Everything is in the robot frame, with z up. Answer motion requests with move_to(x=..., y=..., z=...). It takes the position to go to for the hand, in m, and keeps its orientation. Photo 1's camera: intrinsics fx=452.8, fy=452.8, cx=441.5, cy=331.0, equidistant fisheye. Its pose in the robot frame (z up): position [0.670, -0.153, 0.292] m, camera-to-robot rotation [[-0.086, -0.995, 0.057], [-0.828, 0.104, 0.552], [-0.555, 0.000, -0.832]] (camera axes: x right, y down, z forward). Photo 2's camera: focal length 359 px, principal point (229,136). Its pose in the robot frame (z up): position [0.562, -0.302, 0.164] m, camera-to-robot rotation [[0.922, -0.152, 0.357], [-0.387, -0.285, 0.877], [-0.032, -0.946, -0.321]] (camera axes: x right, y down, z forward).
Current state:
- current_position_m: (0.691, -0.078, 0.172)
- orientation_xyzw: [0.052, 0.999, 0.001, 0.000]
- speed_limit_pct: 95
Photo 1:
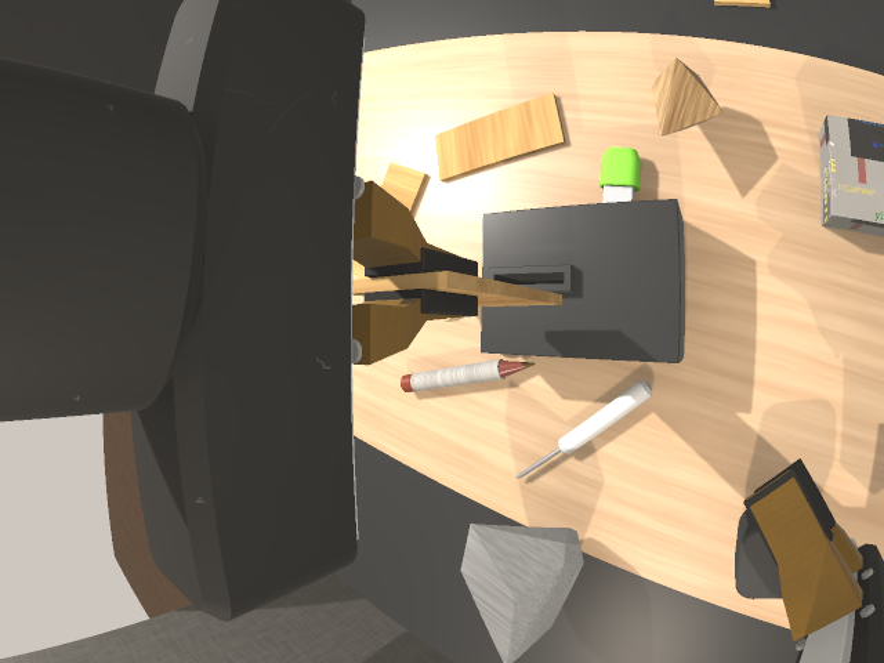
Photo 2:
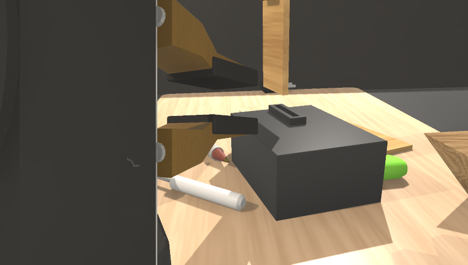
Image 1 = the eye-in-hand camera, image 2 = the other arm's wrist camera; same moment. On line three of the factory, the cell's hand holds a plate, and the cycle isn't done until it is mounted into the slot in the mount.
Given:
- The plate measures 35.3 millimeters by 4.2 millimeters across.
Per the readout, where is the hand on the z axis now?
0.172
